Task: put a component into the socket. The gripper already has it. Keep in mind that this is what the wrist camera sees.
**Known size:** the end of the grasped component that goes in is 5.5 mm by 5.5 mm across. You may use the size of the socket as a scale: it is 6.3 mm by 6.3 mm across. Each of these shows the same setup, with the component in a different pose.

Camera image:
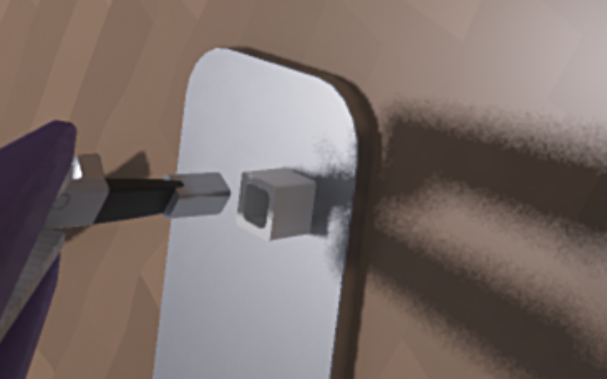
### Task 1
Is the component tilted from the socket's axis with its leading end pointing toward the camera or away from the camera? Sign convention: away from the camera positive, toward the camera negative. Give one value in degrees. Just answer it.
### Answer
+1
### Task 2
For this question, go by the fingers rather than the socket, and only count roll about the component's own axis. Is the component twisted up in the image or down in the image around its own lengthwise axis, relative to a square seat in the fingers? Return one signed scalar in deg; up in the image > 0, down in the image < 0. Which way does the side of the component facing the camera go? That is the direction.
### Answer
-23

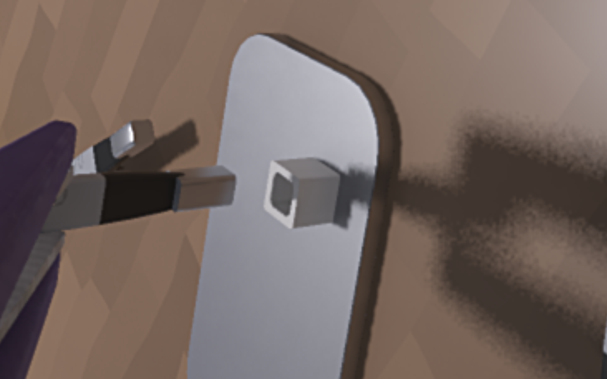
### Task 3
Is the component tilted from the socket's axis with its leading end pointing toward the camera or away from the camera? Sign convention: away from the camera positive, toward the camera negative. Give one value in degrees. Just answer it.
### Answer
+2
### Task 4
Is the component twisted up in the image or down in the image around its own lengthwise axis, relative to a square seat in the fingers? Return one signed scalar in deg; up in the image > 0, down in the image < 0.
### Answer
0

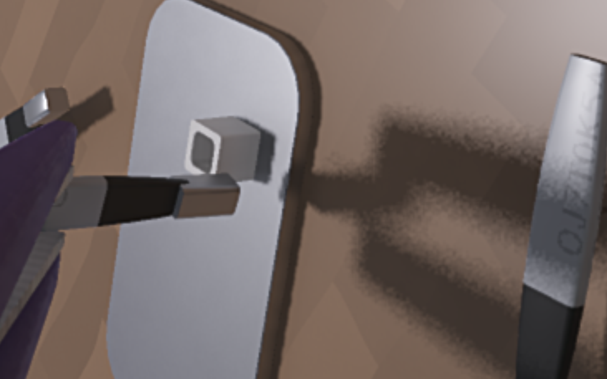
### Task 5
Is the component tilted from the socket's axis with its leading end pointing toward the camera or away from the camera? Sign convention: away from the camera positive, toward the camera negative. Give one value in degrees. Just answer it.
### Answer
-5
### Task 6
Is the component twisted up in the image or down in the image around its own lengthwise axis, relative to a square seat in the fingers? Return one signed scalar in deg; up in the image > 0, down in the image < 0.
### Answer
-8

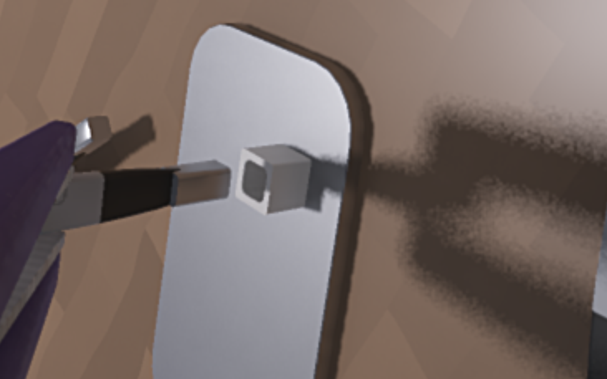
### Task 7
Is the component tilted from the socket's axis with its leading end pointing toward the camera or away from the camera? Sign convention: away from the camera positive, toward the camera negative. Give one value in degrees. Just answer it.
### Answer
0
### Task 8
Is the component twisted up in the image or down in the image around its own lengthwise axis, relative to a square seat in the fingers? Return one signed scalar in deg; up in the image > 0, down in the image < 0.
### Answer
+4
